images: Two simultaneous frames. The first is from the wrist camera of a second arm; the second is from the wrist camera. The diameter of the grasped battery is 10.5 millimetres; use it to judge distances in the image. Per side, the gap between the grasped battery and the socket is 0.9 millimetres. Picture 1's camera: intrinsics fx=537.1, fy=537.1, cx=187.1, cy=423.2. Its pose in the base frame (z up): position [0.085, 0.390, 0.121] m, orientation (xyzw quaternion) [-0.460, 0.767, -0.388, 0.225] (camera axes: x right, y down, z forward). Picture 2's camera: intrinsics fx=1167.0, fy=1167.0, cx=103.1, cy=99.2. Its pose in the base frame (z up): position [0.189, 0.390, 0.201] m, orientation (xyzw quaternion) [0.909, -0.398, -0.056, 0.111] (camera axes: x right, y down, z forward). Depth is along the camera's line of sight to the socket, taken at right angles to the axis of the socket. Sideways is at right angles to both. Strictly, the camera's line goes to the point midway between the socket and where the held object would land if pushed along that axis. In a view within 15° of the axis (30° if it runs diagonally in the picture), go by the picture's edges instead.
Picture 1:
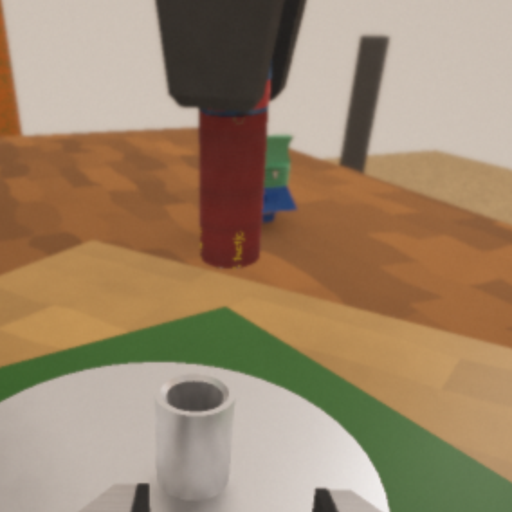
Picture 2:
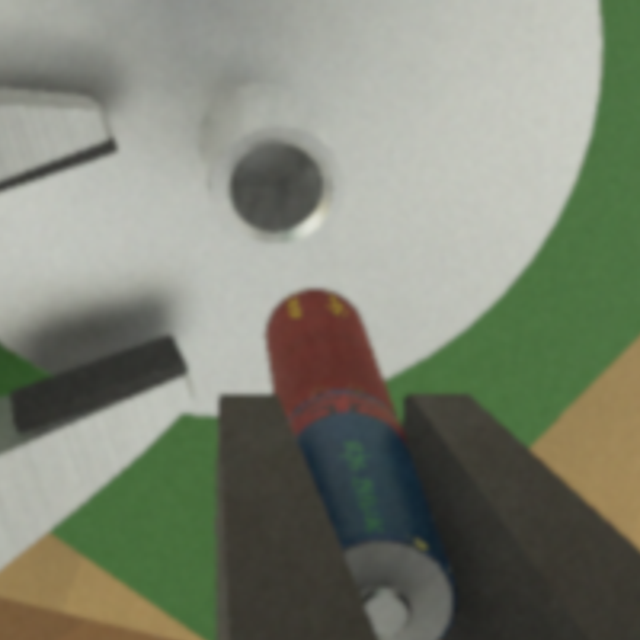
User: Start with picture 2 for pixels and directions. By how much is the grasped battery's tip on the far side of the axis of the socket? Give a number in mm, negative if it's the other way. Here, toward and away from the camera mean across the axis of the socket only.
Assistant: 5
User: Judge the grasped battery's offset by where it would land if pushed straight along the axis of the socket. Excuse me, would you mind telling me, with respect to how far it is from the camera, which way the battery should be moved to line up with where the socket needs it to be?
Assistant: Nearer the camera
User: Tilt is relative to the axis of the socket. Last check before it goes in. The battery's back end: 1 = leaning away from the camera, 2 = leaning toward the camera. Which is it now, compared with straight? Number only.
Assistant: 2
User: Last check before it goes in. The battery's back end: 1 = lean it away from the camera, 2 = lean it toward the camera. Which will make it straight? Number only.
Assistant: 1
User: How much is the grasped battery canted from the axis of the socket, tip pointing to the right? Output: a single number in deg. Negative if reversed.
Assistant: 3
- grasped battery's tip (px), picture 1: x=229, y=257
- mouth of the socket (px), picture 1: x=194, y=392
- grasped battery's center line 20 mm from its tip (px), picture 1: x=232, y=131
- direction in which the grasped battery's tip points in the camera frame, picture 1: [0.03, 0.77, 0.64]
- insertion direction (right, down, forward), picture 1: [-0.01, 0.80, 0.60]
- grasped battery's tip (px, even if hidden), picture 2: x=314, y=333
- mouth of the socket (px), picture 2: x=277, y=190
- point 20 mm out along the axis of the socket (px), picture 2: x=300, y=248
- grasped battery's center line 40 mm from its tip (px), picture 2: x=372, y=567
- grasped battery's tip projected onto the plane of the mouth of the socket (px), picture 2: x=277, y=233
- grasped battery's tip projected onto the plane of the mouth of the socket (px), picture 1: x=221, y=396
